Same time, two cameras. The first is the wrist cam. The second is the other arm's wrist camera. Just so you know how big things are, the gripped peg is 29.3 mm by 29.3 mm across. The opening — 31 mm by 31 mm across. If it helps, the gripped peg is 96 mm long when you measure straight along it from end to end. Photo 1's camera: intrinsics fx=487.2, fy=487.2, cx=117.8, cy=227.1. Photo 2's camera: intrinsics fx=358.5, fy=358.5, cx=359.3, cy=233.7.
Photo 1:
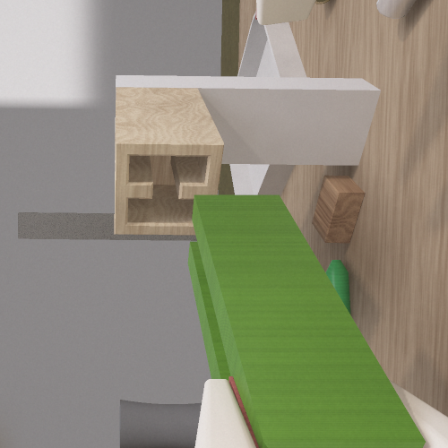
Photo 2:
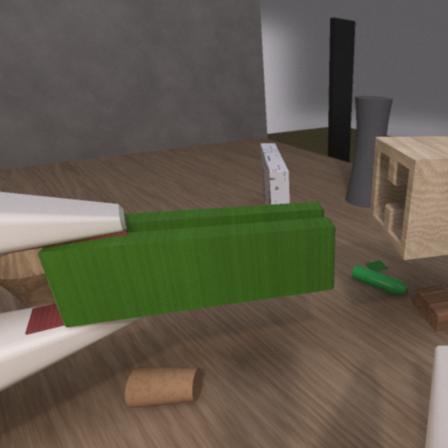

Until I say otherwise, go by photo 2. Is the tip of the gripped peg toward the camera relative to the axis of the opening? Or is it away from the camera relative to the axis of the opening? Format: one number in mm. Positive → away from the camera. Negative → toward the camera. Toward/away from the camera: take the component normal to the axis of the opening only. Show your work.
Photo 2: tip at (326, 243), opening at (388, 195)
Photo 1: tip at (231, 229), opening at (166, 192)
Let g be the gap along the axis, d the offset away from photo 2's camera, and s the offset downward in photo 2
s ≈ 19.1 mm
In photo 2 it looks 28.7 mm out along the axis: 0.92 g + 0.39 d - 0.03 s = 28.7
In photo 1 it looks 17.6 mm out along the axis: 0.47 g + 0.86 d - 0.18 s = 17.6
Solving: g = 27.9 mm, d = 9.2 mm
=> 9.2
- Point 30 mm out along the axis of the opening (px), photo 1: (173, 231)
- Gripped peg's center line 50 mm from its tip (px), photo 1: (266, 326)
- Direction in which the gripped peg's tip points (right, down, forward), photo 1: [0.00, -0.53, 0.85]
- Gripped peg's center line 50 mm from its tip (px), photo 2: (205, 255)
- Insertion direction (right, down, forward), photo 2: [0.95, -0.09, 0.31]
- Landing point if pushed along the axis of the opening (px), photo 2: (384, 237)
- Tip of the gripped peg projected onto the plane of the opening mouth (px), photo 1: (217, 193)
